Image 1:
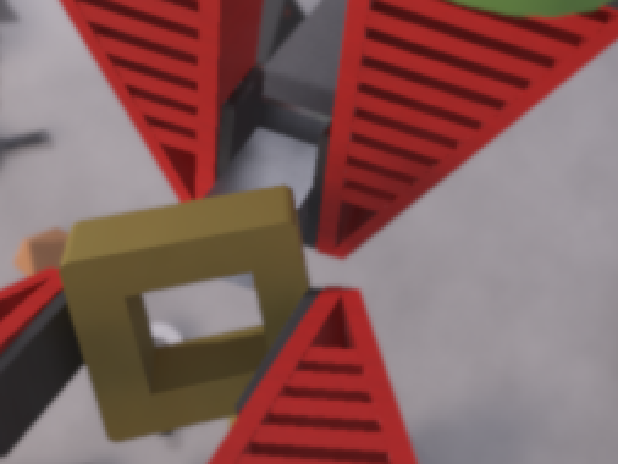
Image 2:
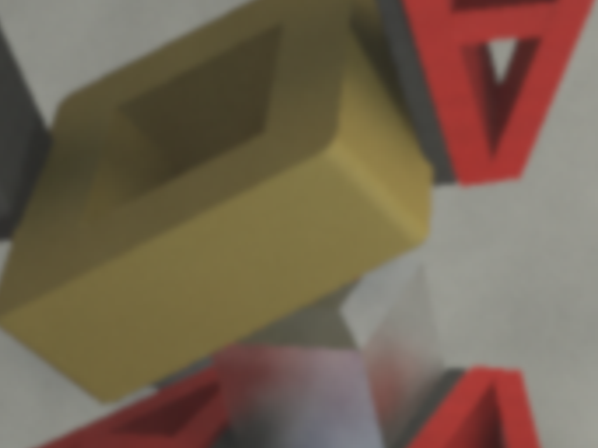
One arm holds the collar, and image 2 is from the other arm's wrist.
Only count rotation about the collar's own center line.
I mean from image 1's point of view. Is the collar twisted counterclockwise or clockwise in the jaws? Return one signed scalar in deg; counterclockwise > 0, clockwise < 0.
4
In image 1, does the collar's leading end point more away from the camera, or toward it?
away
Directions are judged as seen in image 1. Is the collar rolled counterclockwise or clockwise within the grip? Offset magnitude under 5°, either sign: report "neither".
neither
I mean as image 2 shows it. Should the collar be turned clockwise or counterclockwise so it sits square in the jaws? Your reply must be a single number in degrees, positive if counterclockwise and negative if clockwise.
-4
